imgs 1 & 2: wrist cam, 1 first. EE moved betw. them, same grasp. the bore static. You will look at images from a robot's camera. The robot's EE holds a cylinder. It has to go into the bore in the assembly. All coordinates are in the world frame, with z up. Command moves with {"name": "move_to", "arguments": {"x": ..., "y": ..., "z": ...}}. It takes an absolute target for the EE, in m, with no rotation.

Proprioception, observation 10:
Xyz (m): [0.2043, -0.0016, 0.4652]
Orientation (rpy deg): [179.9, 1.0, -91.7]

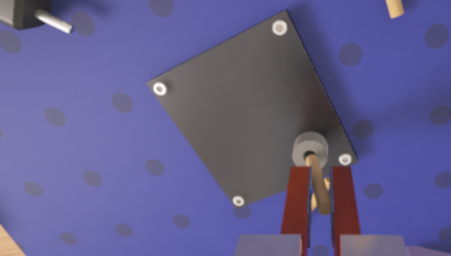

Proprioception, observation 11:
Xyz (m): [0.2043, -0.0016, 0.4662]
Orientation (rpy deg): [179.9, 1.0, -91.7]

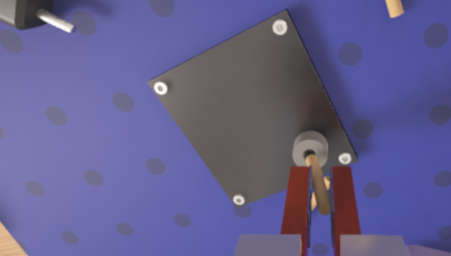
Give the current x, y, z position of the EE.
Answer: [0.2043, -0.0016, 0.4662]
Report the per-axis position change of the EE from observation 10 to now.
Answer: [0.0000, 0.0000, 0.0010]
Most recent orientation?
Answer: [179.9, 1.0, -91.7]
